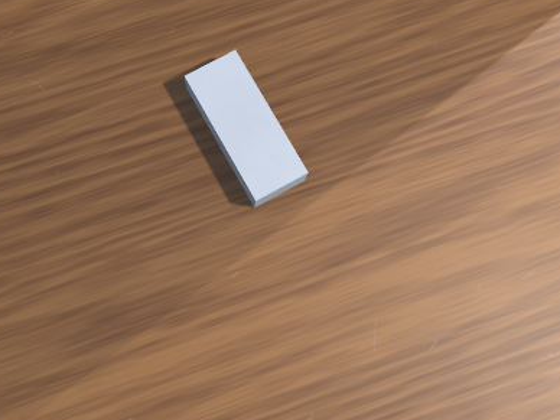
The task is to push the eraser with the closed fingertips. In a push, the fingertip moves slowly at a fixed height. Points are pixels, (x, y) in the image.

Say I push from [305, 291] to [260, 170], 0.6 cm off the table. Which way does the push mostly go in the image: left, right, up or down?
up

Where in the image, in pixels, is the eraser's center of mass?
[245, 128]

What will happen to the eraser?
It slides along with almost no turn.
